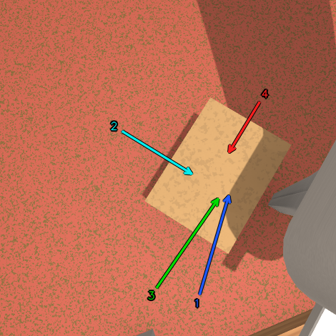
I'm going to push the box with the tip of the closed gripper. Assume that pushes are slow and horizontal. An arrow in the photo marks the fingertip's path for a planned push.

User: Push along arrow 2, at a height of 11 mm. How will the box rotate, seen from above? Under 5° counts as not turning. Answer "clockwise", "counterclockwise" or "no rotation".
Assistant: no rotation
